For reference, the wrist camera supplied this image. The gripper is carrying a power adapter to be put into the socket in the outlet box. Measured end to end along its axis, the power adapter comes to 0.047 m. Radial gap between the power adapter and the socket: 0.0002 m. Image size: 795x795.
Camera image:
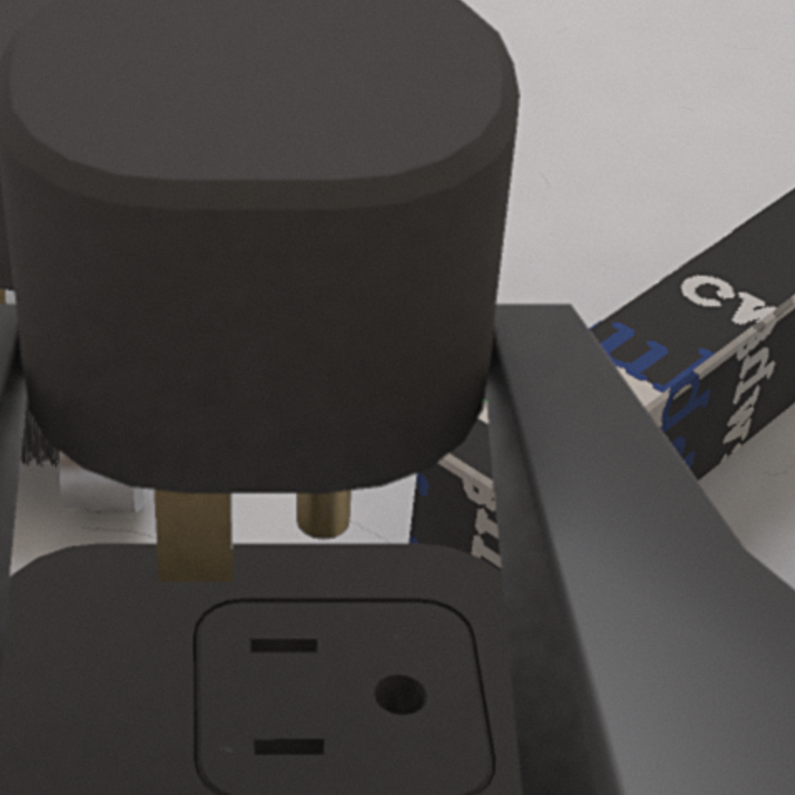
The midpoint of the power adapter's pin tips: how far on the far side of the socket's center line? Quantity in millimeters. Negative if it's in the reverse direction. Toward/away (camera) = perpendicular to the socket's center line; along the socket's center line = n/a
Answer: -1.3
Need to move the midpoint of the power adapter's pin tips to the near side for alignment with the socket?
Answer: No
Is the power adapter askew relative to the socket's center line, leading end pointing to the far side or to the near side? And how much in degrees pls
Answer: 4 degrees to the far side
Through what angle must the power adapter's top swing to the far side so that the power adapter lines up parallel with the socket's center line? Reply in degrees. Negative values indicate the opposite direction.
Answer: 4
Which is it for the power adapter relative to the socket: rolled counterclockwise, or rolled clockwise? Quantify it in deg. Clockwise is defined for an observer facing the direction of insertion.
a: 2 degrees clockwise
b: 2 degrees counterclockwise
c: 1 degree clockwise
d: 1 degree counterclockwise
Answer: a
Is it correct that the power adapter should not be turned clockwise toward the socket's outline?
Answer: Yes
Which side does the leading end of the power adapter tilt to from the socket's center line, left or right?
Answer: Right
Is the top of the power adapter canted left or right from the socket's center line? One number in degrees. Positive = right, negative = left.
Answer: -2
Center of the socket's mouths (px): (339, 694)
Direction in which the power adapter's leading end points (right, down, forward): [0.00, 0.74, 0.68]
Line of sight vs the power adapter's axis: 43 degrees
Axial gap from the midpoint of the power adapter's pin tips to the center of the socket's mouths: 23.0 mm
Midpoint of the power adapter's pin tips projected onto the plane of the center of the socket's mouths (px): (248, 698)
